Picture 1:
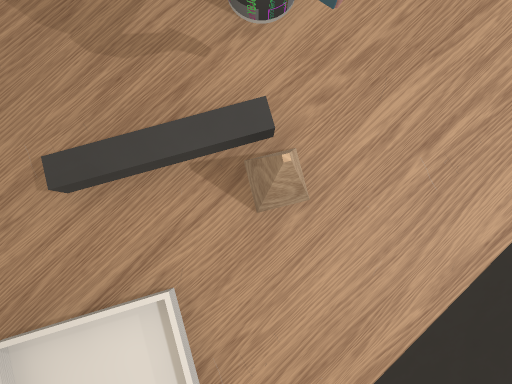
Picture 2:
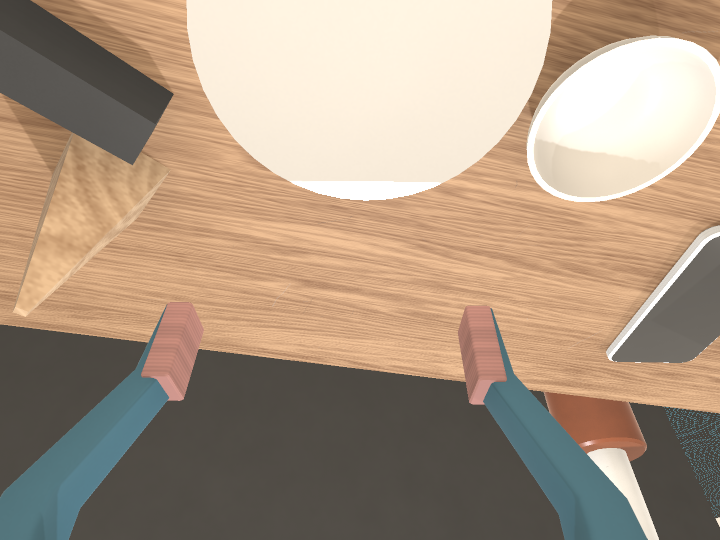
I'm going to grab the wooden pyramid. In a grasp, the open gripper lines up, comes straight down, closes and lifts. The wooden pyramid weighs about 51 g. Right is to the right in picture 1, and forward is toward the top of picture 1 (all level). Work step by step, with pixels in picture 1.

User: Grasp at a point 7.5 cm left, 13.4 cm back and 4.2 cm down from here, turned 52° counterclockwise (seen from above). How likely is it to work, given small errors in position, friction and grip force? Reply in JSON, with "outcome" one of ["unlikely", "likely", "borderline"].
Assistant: Open fingertips: [224, 115] and [264, 239]
Their height above the table: 7.9 cm
Way in: clear.
Between the pads: nothing. They close 1.4 cm to the side of it.
Answer: {"outcome": "unlikely"}
